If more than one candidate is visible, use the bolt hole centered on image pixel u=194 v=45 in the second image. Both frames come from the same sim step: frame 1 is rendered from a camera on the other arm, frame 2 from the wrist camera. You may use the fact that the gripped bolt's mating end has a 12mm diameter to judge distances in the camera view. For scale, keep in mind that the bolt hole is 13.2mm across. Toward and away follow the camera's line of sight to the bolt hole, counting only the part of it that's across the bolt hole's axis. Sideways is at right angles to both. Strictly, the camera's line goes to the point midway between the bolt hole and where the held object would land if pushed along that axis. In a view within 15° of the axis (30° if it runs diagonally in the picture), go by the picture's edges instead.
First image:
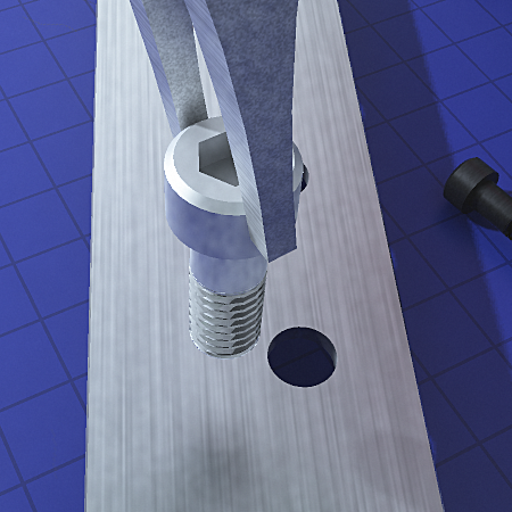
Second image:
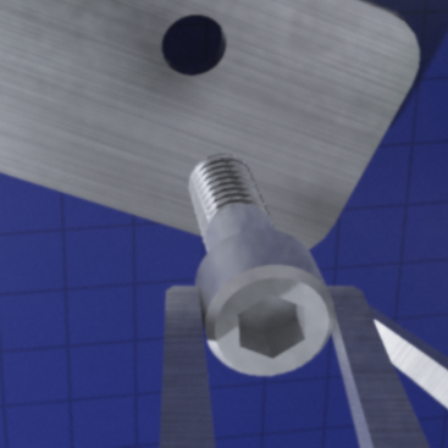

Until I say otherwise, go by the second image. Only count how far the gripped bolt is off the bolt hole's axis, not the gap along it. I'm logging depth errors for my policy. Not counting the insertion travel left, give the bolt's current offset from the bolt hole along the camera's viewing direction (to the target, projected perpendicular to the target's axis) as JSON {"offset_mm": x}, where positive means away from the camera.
{"offset_mm": 17}

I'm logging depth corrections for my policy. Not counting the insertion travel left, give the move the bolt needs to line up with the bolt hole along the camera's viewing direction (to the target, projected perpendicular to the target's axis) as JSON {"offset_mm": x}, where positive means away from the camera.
{"offset_mm": -17}

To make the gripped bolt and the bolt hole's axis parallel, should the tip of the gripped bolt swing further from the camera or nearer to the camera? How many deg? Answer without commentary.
2 degrees nearer

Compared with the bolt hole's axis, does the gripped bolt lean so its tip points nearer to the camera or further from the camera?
Further
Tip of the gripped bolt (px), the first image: (224, 331)
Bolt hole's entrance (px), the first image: (302, 356)
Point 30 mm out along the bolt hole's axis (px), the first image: (318, 261)
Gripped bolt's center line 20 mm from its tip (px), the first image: (229, 253)
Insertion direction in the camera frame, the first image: [-0.03, 0.61, 0.79]
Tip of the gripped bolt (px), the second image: (220, 181)
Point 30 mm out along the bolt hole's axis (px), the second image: (227, 113)
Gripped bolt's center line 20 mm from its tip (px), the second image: (242, 244)
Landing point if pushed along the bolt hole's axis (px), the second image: (196, 124)
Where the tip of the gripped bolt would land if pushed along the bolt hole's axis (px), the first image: (221, 397)

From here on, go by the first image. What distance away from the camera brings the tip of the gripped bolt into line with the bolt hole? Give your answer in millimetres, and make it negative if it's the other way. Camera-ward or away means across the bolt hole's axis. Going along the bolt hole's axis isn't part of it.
11

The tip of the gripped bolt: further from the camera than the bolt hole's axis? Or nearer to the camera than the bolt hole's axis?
Nearer

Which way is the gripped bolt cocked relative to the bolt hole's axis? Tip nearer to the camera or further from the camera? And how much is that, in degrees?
2 degrees nearer

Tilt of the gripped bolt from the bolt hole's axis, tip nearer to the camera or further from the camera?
Nearer
